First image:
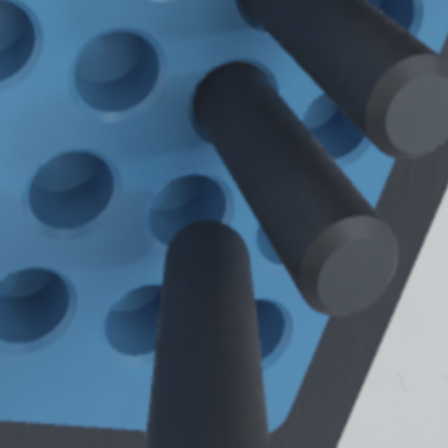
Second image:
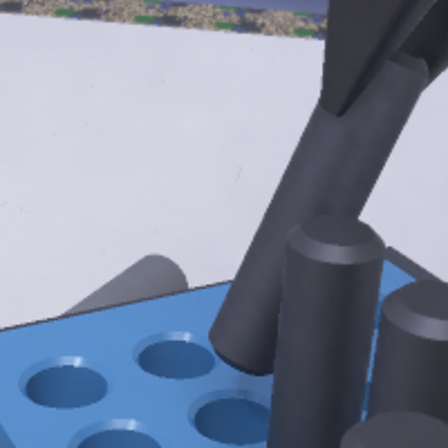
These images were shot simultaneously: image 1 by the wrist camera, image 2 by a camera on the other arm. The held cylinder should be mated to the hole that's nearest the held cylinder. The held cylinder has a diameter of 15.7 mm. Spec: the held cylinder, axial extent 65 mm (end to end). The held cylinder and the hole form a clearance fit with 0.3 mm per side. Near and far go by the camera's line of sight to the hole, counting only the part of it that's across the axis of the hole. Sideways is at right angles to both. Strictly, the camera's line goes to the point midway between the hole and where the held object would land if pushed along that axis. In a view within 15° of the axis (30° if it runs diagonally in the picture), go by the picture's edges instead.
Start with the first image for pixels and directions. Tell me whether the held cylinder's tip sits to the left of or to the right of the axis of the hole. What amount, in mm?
0 mm
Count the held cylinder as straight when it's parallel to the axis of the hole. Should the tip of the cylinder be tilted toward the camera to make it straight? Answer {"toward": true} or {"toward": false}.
{"toward": true}
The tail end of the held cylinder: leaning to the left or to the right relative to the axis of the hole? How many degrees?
left, 12°
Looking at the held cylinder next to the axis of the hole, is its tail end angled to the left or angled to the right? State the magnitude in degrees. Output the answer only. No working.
left, 12°
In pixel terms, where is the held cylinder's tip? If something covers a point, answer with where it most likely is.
(207, 257)
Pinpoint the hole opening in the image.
(189, 215)
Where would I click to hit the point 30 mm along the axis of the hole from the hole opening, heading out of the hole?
(240, 325)
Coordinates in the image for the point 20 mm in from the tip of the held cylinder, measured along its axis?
(207, 319)
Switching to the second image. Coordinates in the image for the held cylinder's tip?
(241, 358)
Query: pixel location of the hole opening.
(236, 415)
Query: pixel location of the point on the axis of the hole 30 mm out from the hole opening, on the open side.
(247, 278)
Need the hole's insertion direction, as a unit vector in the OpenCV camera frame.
[-0.08, 0.90, 0.43]
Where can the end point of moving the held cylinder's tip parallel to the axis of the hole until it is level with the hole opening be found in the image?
(237, 415)
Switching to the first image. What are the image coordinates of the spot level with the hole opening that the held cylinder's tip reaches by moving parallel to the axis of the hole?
(188, 215)
